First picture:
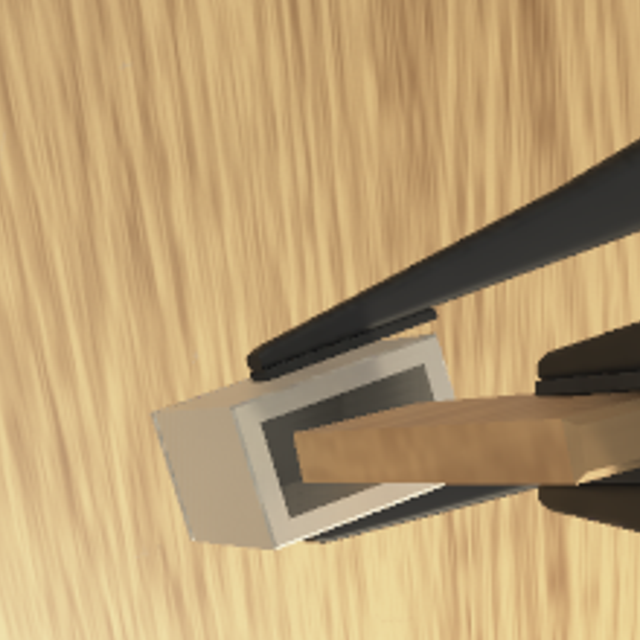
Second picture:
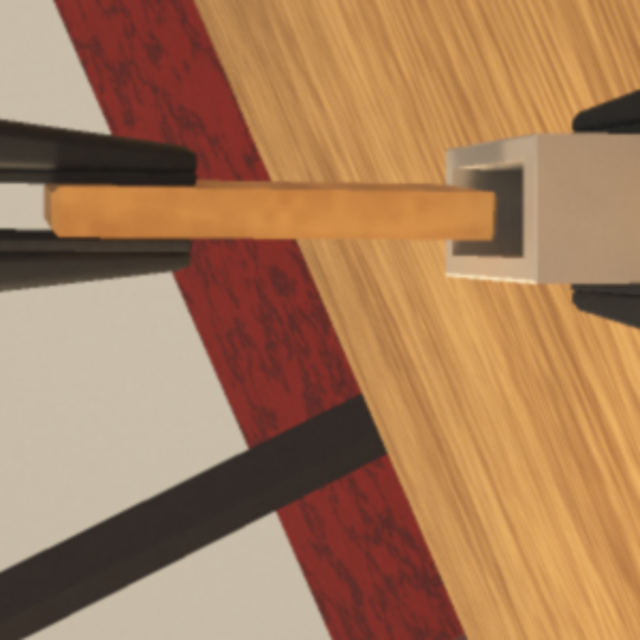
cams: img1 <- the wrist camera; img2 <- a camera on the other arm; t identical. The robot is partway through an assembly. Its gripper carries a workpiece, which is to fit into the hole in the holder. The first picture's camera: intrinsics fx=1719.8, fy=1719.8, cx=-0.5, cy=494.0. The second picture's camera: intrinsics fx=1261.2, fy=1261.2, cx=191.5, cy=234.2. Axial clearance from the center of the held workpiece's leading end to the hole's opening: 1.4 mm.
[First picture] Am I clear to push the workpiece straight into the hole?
Not yet. Twist the workpiece 6° counterclockwise, as seen from its tail end. Then guide it straight in.

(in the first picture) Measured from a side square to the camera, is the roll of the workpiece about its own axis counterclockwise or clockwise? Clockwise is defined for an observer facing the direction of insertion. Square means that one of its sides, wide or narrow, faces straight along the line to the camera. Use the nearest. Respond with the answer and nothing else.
Counterclockwise

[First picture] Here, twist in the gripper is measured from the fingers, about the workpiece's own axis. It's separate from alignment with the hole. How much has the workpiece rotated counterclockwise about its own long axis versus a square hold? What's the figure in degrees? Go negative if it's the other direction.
12

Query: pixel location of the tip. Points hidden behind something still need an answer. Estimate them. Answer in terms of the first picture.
[357, 442]

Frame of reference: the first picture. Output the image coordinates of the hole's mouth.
[357, 440]

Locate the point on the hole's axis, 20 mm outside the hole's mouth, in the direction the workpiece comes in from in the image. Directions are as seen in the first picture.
[439, 438]

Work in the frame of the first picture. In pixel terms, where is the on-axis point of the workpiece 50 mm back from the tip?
[597, 432]

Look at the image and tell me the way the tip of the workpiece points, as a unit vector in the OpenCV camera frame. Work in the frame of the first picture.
[-0.27, -0.01, 0.96]

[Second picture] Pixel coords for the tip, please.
[473, 210]

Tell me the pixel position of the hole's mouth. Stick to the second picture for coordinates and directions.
[485, 210]

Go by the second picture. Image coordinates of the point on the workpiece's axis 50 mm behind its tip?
[114, 206]

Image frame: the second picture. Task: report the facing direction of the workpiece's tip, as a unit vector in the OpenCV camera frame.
[0.98, 0.01, 0.18]

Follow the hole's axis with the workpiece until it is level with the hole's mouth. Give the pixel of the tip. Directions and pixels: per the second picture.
[483, 210]

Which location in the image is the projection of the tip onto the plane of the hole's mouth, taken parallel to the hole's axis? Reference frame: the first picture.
[351, 442]

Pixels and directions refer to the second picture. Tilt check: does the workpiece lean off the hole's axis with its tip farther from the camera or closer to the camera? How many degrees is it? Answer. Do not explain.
0°
